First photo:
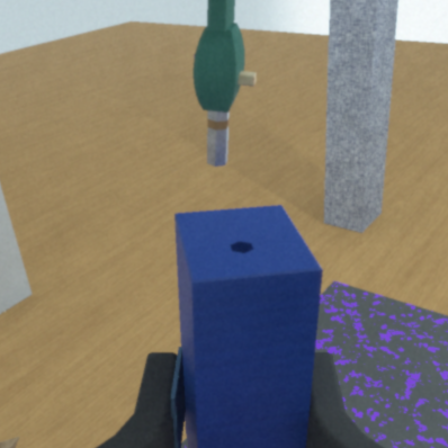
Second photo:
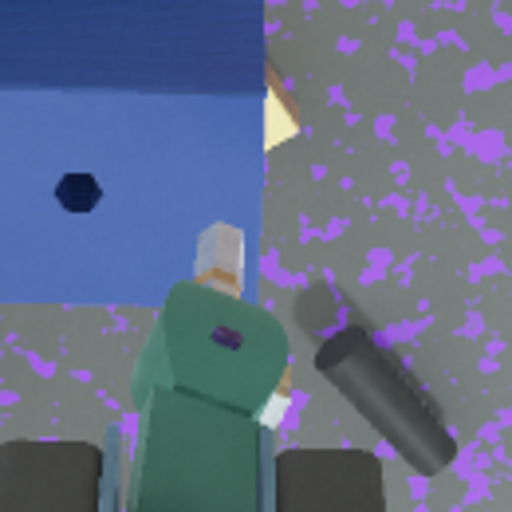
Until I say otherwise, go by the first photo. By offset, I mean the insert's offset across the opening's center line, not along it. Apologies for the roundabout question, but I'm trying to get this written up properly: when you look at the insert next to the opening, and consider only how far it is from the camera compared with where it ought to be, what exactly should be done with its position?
Move it closer to the camera

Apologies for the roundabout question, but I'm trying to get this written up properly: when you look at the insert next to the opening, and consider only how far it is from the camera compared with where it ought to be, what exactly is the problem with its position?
It's too far from the camera

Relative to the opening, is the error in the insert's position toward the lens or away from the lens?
Away from the lens

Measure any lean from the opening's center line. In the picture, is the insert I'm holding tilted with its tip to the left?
Yes

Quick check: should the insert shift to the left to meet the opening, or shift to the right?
It should shift to the right.

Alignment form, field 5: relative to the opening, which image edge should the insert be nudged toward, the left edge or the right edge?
Right edge

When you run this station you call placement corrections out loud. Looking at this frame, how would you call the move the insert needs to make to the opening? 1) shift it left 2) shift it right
2

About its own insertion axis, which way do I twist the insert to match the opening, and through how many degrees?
Counterclockwise, through 20 degrees.

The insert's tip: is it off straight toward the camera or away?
Away, by 3°.

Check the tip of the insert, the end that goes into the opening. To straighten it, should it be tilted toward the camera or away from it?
Toward the camera

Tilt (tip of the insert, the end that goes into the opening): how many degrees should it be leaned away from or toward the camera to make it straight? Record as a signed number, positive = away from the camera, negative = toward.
-3°
